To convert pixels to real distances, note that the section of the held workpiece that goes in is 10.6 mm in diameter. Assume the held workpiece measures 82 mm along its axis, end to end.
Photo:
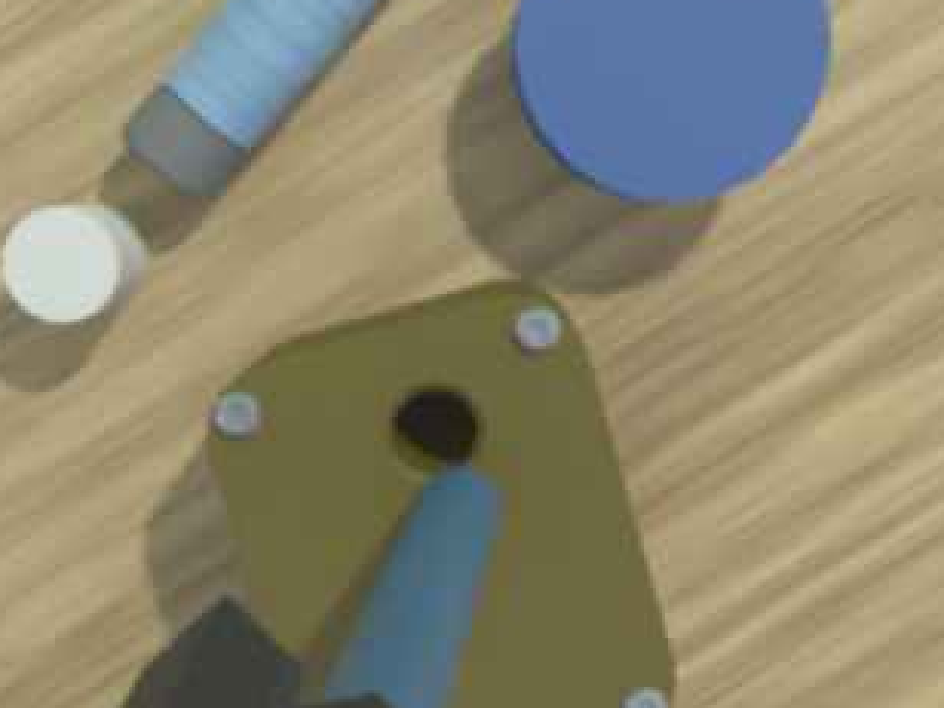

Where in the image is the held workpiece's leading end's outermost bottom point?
[460, 545]
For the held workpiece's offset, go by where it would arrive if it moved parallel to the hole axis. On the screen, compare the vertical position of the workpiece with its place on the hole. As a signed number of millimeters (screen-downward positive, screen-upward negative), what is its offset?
+9 mm
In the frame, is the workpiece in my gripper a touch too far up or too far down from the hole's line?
down
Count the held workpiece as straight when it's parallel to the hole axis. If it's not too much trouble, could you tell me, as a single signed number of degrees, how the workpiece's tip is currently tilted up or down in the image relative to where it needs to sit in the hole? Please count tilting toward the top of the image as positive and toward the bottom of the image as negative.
+4°
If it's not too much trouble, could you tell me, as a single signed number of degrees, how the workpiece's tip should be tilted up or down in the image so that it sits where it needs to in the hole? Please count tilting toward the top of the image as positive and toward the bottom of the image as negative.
-4°
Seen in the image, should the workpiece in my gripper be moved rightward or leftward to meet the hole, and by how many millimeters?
Leftward, 3 mm
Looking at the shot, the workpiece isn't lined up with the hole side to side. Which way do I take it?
Left
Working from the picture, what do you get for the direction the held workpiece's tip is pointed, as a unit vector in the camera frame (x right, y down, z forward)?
[0.08, -0.18, 0.98]
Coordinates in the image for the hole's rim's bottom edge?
[434, 476]
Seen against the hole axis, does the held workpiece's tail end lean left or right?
left
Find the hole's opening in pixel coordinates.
[434, 434]
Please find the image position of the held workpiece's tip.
[460, 506]
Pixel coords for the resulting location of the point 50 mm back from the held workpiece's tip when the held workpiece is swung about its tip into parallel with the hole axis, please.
[450, 633]
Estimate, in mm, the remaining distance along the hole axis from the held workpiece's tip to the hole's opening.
Unclear from nearly end-on: roughly 0 to 8 mm. A look from the side would settle it.
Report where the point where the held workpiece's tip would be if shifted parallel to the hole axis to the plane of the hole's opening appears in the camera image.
[460, 501]
